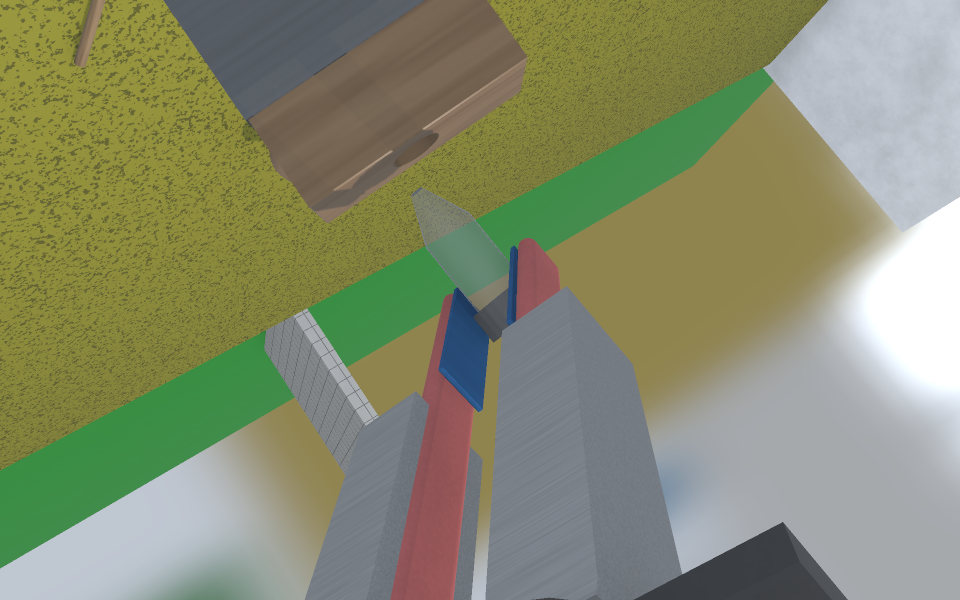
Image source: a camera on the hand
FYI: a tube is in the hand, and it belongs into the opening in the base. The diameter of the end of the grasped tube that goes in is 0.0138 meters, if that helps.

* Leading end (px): [416, 191]
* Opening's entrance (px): [416, 150]
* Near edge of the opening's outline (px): [412, 144]
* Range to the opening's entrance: 20.8 cm
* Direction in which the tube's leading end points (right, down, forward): [-0.63, -0.78, 0.04]
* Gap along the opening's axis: 10.6 mm

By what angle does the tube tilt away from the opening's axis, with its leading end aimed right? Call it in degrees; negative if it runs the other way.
-4

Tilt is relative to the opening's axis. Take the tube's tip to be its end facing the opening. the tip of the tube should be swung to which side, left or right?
right

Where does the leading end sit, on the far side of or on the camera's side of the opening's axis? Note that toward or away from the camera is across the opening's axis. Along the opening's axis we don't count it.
Camera's side

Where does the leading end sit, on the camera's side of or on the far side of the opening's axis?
Camera's side
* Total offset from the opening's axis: 10.4 mm
